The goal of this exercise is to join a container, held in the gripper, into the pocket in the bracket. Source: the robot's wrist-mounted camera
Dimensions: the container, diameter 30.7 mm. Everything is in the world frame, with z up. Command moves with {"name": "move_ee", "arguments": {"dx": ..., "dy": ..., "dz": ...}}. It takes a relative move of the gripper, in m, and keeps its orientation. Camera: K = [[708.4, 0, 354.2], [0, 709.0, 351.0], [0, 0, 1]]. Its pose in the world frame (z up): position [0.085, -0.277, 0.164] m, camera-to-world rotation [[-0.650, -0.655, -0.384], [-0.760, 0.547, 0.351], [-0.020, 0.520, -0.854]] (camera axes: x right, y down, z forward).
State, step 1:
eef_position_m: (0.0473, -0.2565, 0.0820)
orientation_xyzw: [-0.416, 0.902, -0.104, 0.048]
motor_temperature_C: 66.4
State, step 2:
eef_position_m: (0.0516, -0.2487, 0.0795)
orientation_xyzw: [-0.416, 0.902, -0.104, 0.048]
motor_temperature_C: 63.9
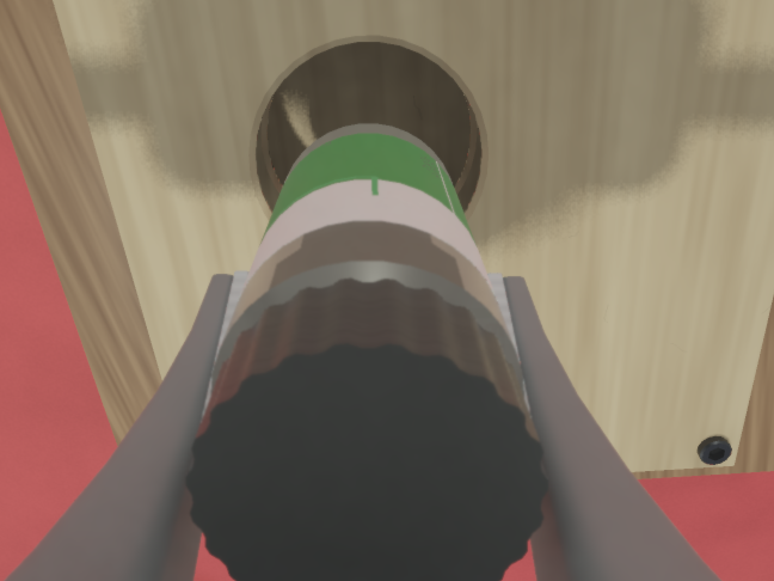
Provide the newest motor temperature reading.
63.9 C
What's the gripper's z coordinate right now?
0.0795
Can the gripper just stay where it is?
{"name": "move_ee", "arguments": {"dx": 0.0000, "dy": 0.0000, "dz": 0.0000}}
